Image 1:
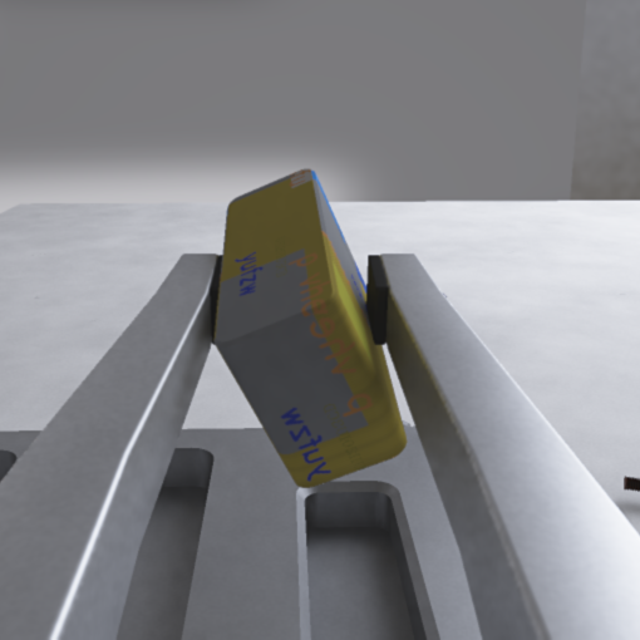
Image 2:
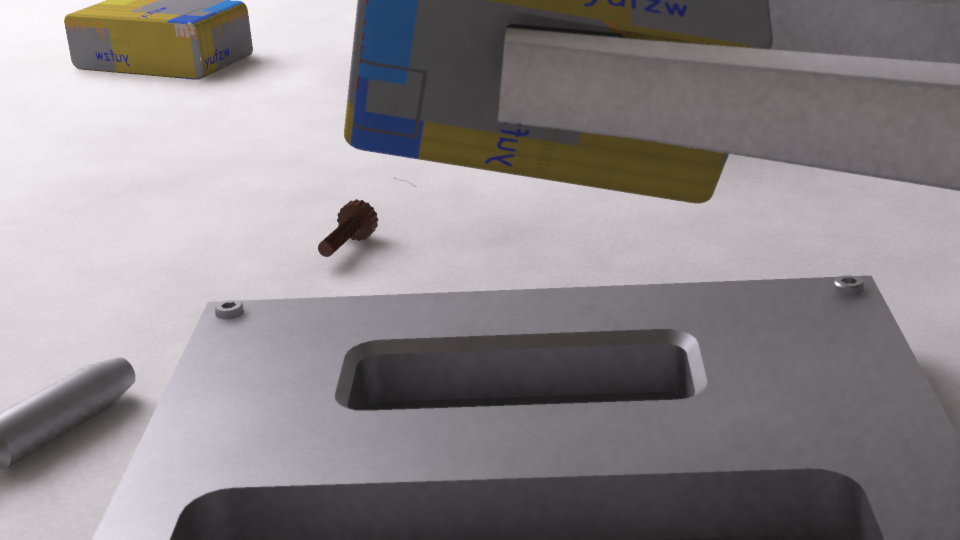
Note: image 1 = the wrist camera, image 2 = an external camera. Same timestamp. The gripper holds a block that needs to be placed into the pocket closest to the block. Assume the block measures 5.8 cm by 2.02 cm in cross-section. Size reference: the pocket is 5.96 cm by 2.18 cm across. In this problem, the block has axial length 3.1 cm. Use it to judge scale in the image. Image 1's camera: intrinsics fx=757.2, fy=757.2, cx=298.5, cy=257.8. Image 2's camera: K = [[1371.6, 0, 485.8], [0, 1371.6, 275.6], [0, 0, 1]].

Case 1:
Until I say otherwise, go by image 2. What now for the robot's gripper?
Tilt the block's tail end 12° left and 24° farther from the camera, pivoting on its bottom. Move the block 4 mm left and 5 mm farther from the camera. Then guide it straight in.
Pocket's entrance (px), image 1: (358, 557)
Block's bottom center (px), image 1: (336, 371)
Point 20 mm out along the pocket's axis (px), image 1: (359, 474)
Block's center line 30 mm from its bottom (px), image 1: (274, 246)
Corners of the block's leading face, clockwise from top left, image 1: (287, 315), (364, 284), (407, 453), (299, 492)
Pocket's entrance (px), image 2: (520, 368)
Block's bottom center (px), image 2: (531, 135)
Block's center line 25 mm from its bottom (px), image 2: (562, 9)
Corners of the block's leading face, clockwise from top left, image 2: (361, 67), (704, 123), (709, 205), (345, 147)
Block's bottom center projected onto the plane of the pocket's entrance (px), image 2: (542, 381)
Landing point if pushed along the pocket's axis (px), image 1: (335, 569)
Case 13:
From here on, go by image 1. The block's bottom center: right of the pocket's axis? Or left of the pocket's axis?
Left
